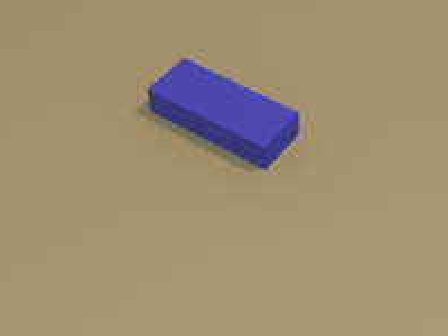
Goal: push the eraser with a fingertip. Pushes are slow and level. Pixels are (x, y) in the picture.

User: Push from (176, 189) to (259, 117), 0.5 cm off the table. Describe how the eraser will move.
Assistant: It slides, and turns counterclockwise by about 35° (seen from above).
